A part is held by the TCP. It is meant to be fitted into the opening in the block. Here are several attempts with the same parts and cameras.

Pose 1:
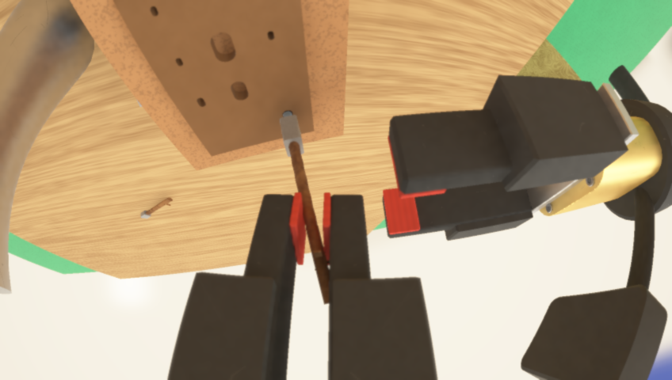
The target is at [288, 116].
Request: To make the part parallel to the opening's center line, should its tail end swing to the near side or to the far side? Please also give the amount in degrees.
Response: 0°
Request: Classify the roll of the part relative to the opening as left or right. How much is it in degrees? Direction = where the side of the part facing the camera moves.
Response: 0°
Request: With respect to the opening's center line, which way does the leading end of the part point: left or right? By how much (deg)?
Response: 0°
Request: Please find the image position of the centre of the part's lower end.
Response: [287, 116]
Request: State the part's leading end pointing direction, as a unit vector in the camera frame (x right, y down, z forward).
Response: [-0.25, -0.89, 0.39]
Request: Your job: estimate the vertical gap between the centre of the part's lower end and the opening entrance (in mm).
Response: 0.2

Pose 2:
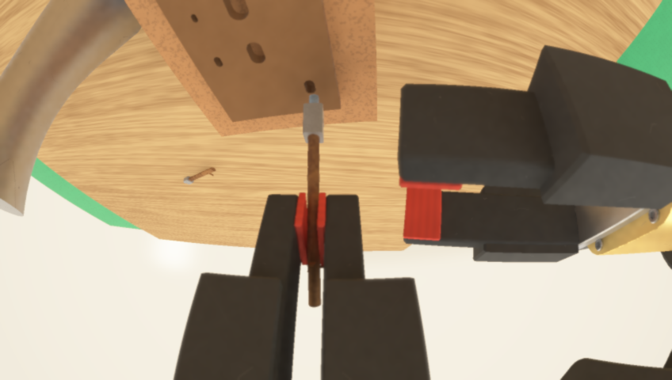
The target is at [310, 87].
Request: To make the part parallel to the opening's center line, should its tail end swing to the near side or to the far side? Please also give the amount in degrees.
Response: 16° to the near side
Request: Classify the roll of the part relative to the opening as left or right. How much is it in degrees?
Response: 7° right
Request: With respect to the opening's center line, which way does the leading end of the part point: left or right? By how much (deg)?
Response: 3° left
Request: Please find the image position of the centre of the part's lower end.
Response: [314, 98]
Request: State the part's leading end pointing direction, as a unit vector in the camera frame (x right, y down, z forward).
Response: [-0.01, -0.99, 0.15]
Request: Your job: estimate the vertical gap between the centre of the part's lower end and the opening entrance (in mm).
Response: 4.9

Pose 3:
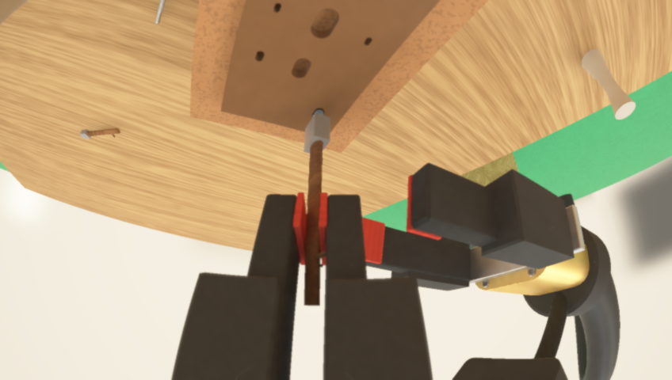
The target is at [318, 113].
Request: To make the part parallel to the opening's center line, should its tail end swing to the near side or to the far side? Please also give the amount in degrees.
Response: 0°
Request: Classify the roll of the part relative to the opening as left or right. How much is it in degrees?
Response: 0°
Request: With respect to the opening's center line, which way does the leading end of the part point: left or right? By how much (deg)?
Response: 0°
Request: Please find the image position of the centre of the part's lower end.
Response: [317, 114]
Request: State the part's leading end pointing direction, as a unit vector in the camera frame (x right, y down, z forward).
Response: [0.00, -0.90, 0.43]
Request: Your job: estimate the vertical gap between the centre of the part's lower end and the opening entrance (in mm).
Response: 0.6

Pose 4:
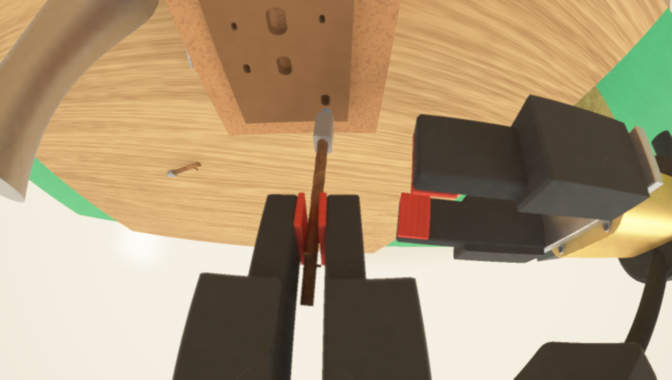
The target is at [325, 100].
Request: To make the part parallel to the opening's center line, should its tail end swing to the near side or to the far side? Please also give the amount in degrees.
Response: 2° to the near side
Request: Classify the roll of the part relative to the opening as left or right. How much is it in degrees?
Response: 1° left
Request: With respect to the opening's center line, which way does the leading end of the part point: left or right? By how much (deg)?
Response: 4° right
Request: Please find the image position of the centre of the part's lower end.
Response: [326, 112]
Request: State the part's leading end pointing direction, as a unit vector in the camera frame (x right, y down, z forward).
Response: [0.07, -0.92, 0.39]
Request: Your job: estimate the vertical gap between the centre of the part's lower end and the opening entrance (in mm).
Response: 8.2

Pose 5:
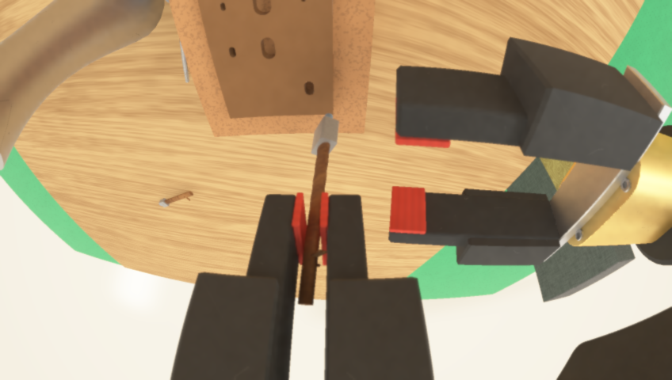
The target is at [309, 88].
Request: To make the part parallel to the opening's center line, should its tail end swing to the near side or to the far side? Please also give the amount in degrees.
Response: 9° to the near side
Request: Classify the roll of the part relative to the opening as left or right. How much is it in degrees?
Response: 25° right
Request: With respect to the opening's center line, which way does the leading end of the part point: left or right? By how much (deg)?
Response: 3° right
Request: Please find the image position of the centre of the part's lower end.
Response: [327, 118]
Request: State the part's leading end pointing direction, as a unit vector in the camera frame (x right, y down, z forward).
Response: [0.08, -0.88, 0.47]
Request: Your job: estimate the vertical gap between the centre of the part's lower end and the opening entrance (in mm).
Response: 9.3

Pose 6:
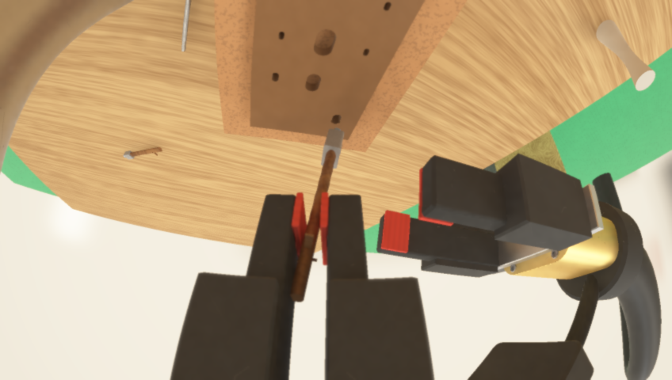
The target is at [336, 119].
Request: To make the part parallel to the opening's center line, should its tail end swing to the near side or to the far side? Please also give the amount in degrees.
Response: 15° to the far side
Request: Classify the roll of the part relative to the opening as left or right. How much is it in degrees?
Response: 8° left
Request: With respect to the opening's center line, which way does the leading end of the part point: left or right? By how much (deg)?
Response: 9° right
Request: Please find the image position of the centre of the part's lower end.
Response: [336, 133]
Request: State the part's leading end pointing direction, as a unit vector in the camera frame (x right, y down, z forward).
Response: [0.15, -0.75, 0.64]
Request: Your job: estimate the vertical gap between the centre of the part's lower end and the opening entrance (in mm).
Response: 8.2

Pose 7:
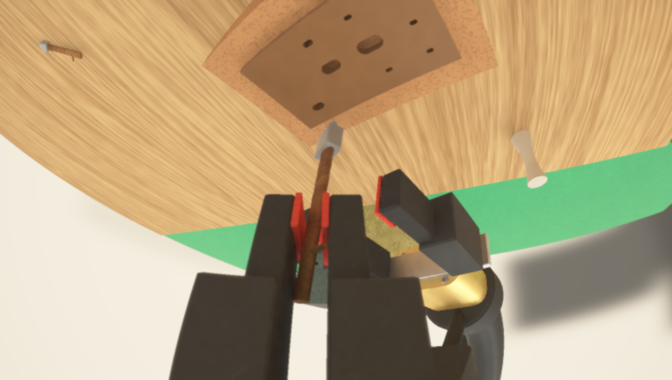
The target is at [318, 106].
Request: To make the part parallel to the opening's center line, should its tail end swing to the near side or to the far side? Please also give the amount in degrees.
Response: 5° to the far side
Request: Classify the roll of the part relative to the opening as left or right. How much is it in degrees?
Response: 24° left
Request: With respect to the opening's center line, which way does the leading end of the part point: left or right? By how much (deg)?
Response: 4° right
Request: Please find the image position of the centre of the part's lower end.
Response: [332, 126]
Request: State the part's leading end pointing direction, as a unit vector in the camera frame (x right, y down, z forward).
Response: [0.12, -0.82, 0.57]
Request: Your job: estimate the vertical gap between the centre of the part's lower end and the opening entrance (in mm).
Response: 18.5

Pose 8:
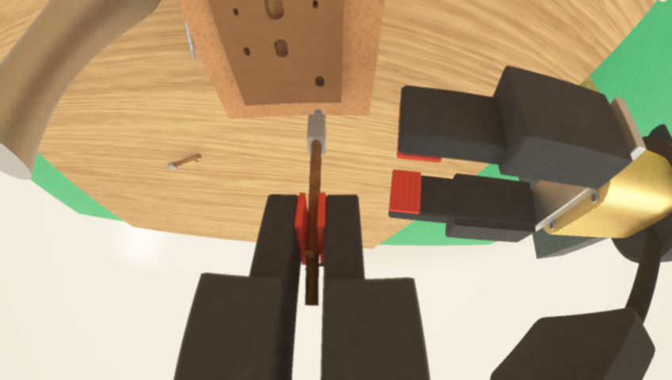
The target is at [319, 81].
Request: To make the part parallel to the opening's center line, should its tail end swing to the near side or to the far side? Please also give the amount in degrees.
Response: 0°
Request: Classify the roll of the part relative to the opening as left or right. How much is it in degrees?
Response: 0°
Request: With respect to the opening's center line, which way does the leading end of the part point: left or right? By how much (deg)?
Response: 0°
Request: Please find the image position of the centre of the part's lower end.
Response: [318, 114]
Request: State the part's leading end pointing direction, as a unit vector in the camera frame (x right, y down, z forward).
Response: [0.00, -0.91, 0.42]
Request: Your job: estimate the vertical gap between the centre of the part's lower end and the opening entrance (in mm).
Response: 20.6
